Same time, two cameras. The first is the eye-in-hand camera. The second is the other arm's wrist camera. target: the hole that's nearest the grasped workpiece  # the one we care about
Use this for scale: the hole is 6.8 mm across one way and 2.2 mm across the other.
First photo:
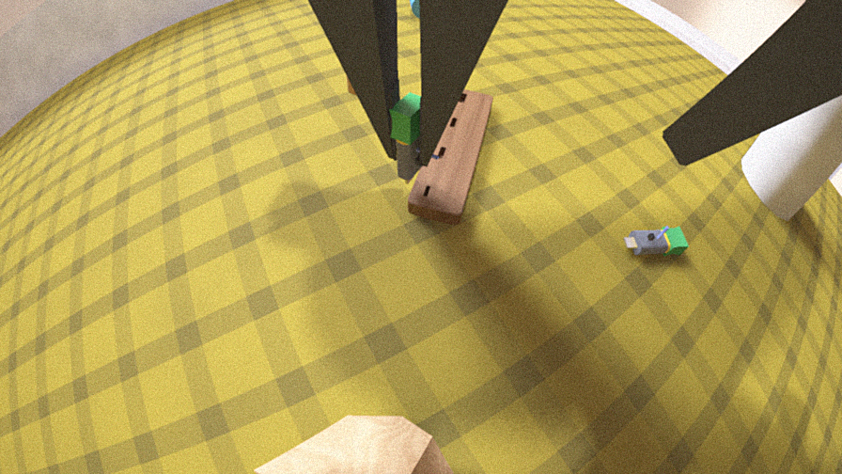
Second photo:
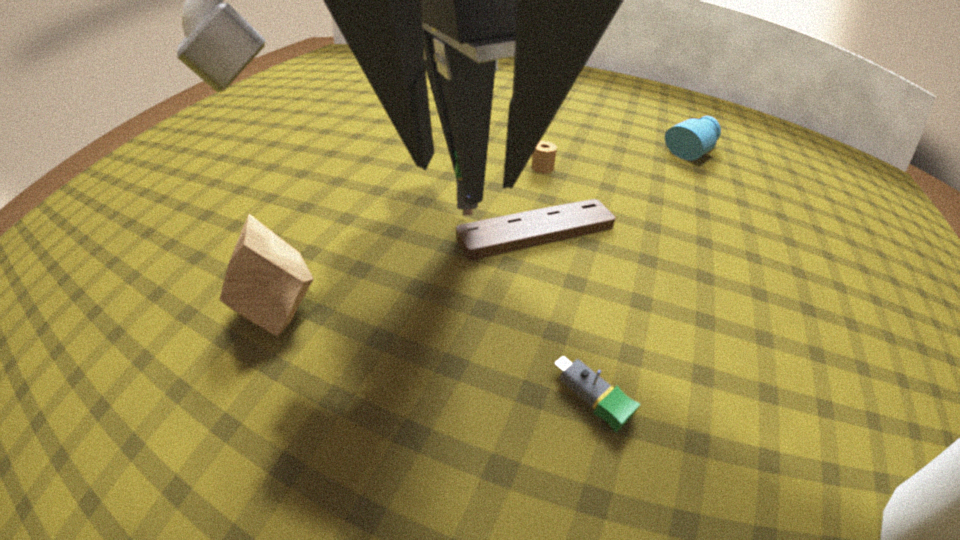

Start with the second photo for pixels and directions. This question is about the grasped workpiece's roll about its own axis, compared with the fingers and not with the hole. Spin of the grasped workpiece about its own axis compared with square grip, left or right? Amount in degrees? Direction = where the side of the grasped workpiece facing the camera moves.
Left, 15 deg

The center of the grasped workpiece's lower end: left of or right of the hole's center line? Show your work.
Bottom at (467, 214), hole at (472, 229)
Gap along the axis ≈ 5.2 mm
Pushed straight in, it lands at (467, 221)
Its miss has a component of 5.3 px left
Scale that way ≈ 1.63 px/mm
Offset = 5.3 / 1.63 = 3.3 mm
=> Left

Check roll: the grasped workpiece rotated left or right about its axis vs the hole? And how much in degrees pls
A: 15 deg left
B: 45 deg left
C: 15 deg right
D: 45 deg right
A

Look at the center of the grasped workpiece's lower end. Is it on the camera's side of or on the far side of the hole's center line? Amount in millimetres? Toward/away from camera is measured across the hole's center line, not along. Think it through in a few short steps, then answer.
The second photo: bottom at (467, 214), hole at (472, 229)
The first photo: bottom at (409, 179), hole at (426, 190)
Let g be the gap along the axis, d the offset away from the second photo's camera, and s the offset to the right in the second photo
s ≈ -3.2 mm
In the second photo it looks 8.7 mm out along the axis: 0.81 g + 0.59 d = 8.7
In the first photo it looks -8.2 mm across the axis (right is positive): -0.85 d + 0.53 s = -8.2
Solving: g = 5.2 mm, d = 7.7 mm
=> Far side, 7.7 mm
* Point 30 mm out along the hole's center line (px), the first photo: (430, 142)
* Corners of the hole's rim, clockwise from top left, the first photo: (426, 185), (431, 186), (427, 196), (422, 195)
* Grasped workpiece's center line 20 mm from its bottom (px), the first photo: (409, 147)
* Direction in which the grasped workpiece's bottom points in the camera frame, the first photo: [-0.02, 0.55, 0.84]
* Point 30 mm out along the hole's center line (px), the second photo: (473, 186)
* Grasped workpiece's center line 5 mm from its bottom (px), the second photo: (467, 208)
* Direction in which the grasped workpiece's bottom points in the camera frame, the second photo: [-0.01, 0.75, 0.66]
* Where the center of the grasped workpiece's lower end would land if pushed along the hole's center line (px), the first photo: (409, 187)
